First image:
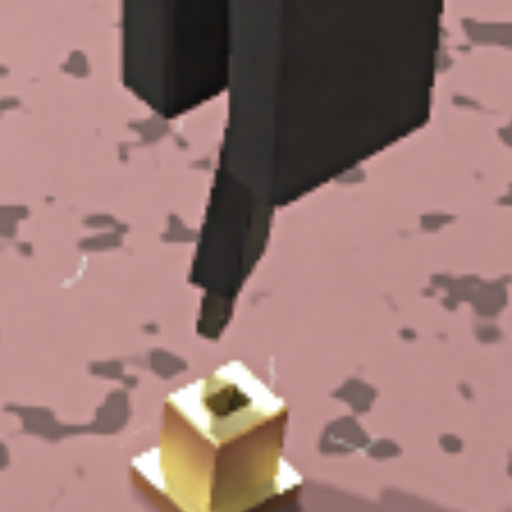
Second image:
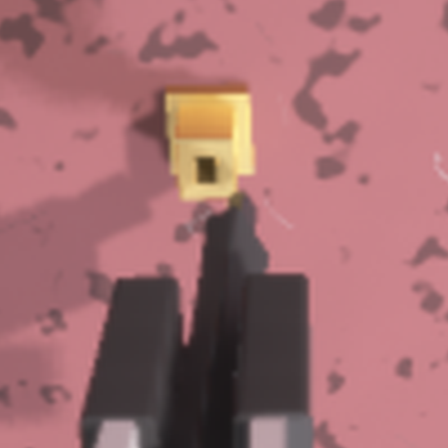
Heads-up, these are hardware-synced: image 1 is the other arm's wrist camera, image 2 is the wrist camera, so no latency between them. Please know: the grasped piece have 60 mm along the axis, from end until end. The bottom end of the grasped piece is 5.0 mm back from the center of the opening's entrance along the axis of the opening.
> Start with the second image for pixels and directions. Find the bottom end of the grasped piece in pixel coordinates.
[244, 199]
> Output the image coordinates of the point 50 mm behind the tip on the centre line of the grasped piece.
[208, 425]
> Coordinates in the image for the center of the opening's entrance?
[205, 170]
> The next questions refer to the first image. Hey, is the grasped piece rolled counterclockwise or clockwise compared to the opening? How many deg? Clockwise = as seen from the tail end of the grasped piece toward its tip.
Can't tell exactly from this view: somewhere between 18 degrees counterclockwise and 57 degrees counterclockwise. I'd look again from closer, or from another side.
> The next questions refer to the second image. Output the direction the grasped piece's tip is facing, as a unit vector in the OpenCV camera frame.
[0.04, -0.61, 0.79]
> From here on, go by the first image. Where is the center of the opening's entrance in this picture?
[227, 400]
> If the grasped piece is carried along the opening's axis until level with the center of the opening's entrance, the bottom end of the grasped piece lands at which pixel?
[208, 361]
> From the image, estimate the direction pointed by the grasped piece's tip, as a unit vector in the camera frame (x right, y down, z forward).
[-0.04, 0.71, 0.70]
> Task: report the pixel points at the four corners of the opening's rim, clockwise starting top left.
[200, 400], [234, 383], [254, 401], [220, 419]
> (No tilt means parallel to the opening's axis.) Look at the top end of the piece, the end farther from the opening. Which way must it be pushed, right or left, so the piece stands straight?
Left
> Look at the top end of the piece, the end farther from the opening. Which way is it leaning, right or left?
Right
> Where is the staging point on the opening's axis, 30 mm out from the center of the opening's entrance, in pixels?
[257, 198]
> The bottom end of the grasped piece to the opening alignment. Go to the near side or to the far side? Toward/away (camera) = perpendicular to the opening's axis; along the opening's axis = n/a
near side
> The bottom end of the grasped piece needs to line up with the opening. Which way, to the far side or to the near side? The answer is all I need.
near side
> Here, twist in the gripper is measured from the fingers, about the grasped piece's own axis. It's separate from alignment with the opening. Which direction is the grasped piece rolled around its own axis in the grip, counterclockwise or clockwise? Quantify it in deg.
Hard to tell from this view: probably between 5 degrees counterclockwise and 44 degrees counterclockwise. A closer look or another angle would help.
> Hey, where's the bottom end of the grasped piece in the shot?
[212, 329]
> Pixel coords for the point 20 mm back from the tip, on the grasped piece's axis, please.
[242, 198]
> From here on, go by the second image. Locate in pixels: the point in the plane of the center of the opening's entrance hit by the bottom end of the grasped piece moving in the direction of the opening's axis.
[245, 182]
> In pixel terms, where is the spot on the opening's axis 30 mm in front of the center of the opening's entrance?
[192, 282]
